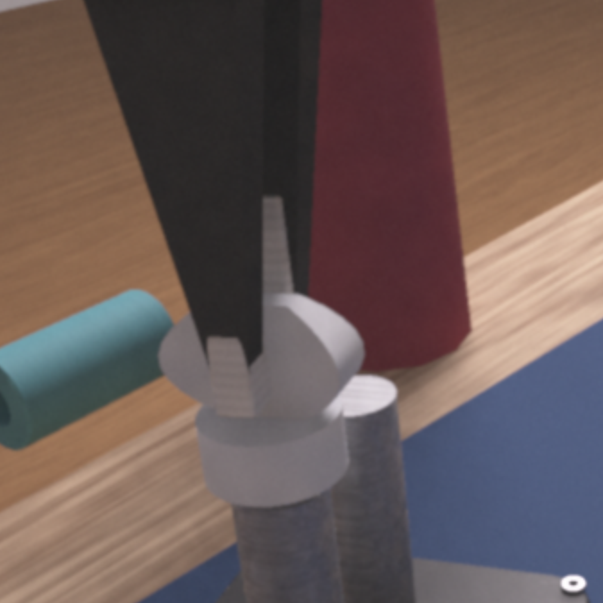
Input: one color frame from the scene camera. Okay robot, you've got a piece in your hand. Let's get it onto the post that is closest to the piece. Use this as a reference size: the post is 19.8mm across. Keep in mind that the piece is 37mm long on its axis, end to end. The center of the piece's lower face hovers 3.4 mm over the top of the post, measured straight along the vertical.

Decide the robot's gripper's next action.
It's lined up and straight, so slide it straight on.
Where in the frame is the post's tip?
(279, 484)
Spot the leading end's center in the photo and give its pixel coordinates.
(277, 469)
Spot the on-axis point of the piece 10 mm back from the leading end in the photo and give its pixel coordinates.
(271, 424)
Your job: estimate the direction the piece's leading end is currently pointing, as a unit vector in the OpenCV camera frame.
[0.06, 0.91, 0.41]
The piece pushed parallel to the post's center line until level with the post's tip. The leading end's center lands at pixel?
(279, 484)
